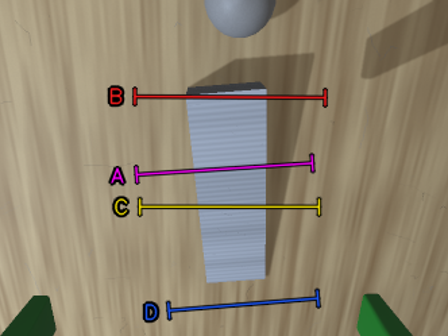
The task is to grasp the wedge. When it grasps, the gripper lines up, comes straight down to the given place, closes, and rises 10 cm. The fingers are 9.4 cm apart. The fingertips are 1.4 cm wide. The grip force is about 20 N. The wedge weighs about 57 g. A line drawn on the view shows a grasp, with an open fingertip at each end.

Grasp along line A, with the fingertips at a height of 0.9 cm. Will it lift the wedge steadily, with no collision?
Yes
